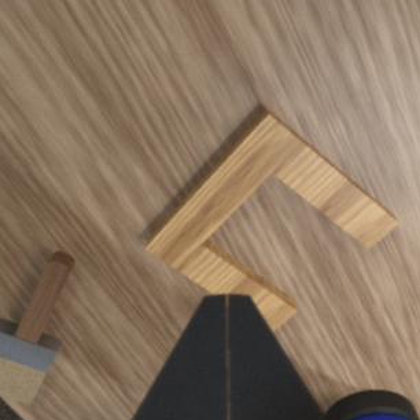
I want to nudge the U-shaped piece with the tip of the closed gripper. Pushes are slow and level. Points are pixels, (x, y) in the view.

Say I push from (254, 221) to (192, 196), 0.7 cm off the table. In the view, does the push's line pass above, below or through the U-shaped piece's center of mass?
Through it

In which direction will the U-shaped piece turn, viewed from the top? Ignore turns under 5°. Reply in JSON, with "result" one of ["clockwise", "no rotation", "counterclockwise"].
{"result": "no rotation"}
